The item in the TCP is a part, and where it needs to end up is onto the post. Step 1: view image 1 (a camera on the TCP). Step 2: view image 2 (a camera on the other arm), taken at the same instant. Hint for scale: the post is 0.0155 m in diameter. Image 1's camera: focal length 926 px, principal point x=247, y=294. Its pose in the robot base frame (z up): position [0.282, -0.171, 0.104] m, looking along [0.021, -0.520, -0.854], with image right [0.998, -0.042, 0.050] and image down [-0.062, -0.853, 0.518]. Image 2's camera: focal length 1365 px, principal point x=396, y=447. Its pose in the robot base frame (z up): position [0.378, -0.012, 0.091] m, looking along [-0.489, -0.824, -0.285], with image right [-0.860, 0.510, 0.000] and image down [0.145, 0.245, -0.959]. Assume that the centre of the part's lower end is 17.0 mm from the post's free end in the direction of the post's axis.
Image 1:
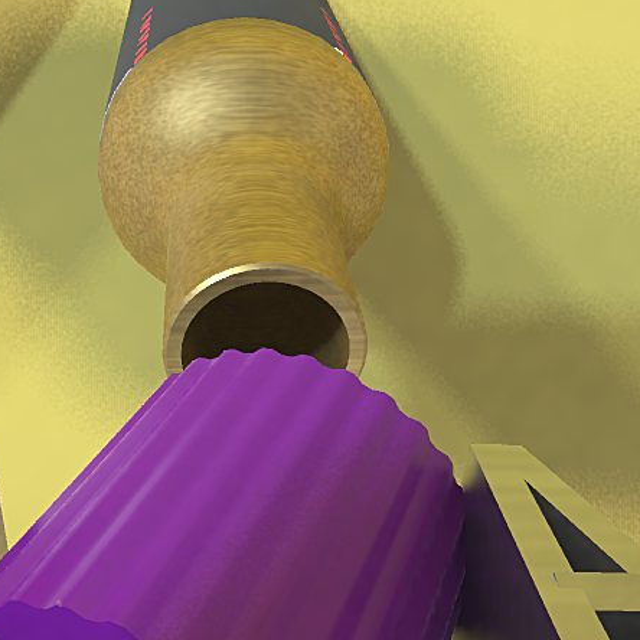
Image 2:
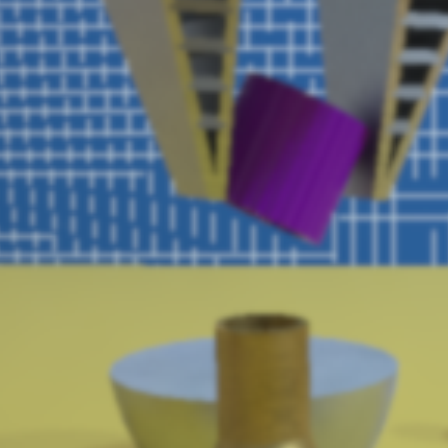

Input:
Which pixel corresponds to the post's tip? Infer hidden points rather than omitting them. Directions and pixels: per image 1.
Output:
x=265, y=354
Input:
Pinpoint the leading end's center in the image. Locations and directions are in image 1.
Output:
x=295, y=505
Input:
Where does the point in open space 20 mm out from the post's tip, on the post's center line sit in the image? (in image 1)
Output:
x=289, y=557
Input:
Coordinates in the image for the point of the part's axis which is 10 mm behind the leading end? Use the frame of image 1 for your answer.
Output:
x=221, y=630
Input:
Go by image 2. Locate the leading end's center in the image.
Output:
x=258, y=217
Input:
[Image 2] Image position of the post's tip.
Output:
x=262, y=322
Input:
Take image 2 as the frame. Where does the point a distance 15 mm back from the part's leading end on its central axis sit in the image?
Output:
x=297, y=128
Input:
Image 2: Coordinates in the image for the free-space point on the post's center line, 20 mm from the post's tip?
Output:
x=258, y=196
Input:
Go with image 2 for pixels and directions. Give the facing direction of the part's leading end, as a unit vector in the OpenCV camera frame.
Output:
[-0.41, 0.91, 0.07]
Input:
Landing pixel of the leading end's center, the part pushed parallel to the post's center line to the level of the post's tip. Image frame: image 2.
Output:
x=261, y=323
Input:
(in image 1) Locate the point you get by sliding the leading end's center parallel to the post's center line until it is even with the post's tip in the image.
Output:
x=273, y=342
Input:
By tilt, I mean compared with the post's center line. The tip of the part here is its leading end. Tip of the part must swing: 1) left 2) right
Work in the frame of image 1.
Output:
1
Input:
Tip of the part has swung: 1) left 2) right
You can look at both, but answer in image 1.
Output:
2
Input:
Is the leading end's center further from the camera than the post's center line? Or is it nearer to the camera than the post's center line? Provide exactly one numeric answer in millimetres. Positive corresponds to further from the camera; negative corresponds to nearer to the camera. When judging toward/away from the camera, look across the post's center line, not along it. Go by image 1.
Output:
-1.0
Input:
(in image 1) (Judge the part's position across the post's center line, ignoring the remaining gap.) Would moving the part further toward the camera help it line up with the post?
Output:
No
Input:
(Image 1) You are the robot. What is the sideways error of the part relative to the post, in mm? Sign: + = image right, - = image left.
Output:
+0.7 mm
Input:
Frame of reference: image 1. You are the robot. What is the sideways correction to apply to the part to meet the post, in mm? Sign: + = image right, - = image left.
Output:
-0.7 mm
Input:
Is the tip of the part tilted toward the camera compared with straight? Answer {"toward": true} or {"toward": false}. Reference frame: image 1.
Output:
{"toward": false}
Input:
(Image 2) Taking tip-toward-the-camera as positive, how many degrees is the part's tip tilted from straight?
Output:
9 degrees
